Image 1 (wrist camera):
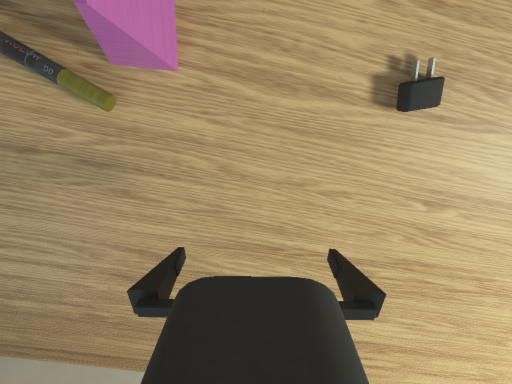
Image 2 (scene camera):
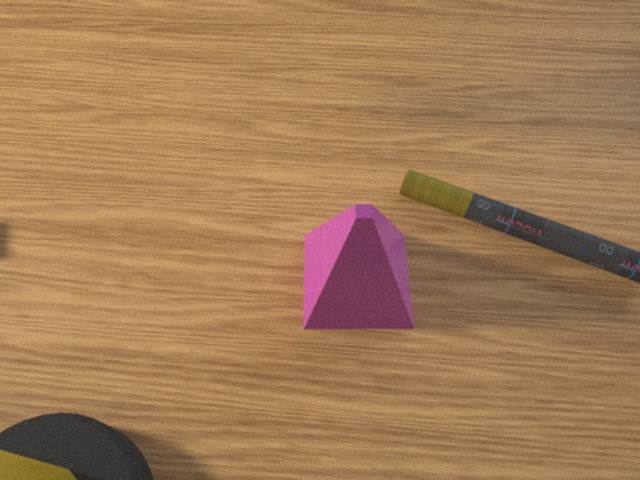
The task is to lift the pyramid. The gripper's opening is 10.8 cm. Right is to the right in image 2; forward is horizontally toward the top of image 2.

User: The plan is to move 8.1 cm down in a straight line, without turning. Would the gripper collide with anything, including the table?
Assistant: No.
